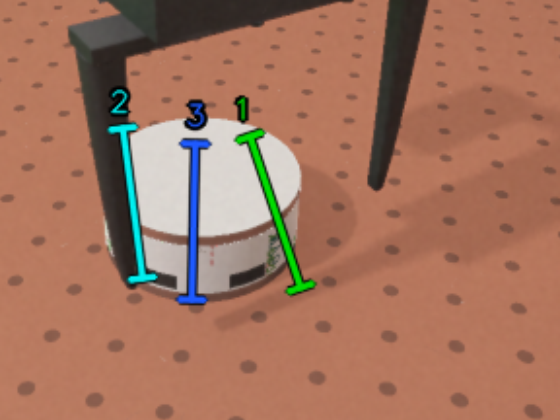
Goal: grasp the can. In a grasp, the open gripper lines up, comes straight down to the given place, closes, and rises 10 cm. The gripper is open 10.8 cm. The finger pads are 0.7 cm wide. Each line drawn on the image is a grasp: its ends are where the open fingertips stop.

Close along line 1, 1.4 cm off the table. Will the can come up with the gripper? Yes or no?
No
